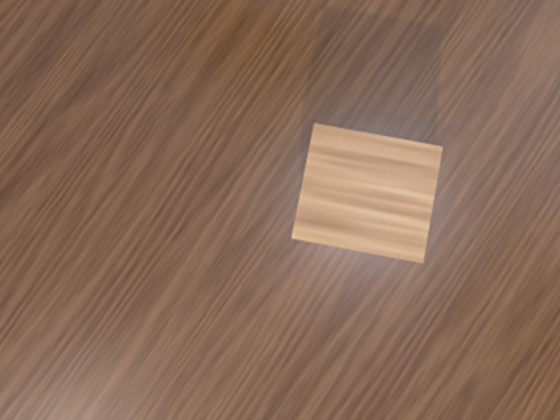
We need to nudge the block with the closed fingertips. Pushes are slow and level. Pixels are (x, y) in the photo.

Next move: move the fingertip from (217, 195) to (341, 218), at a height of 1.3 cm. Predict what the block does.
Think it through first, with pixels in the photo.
In the photo, it goes mostly right.
The center of mass is at (367, 192).
The push's line passes below the center of mass.
Pushing right, below the center of mass, turns it counterclockwise.
Answer: It slides, and turns counterclockwise by about 25° (seen from above).
